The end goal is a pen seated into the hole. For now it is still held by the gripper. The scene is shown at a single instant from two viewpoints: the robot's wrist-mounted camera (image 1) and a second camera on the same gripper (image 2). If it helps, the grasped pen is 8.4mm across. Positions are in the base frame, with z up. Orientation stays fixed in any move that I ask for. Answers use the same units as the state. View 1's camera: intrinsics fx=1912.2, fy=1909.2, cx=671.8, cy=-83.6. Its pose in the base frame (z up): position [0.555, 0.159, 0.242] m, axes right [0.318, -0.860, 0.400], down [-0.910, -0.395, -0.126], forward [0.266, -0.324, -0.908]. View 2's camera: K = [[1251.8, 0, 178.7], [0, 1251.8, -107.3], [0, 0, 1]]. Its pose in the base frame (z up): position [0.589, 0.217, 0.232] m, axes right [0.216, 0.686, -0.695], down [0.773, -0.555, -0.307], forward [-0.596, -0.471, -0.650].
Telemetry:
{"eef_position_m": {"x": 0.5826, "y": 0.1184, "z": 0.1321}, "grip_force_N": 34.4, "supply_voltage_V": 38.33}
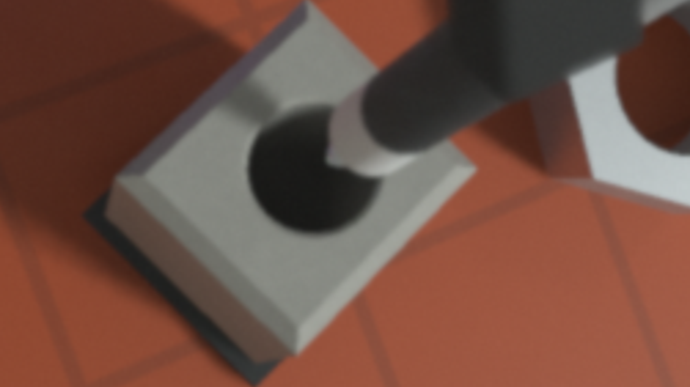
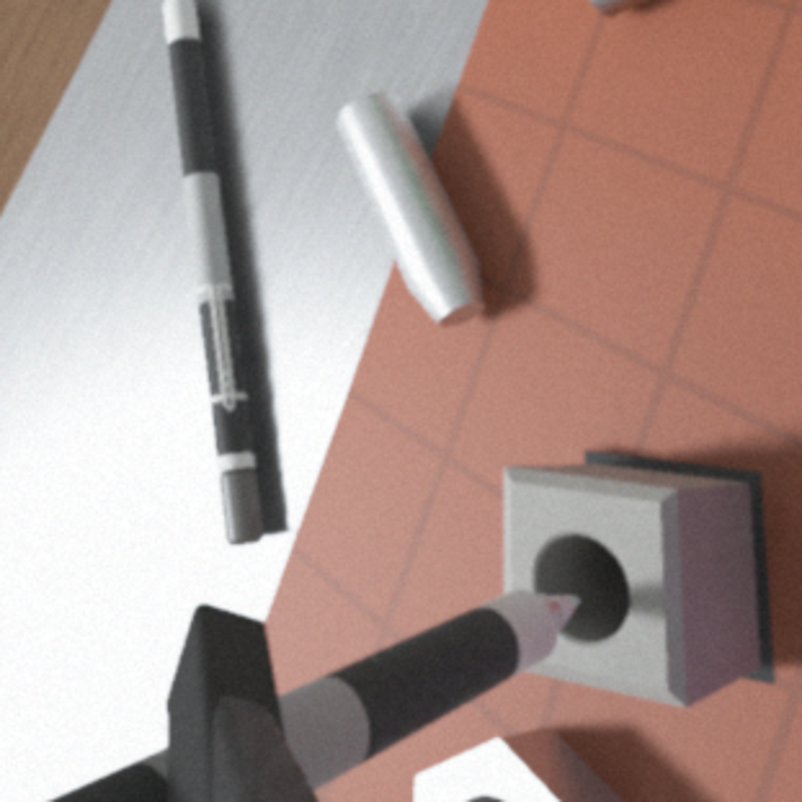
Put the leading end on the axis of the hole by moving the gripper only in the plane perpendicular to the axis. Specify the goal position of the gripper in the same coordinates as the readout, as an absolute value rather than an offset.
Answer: {"x": 0.5814, "y": 0.1198, "z": 0.1320}
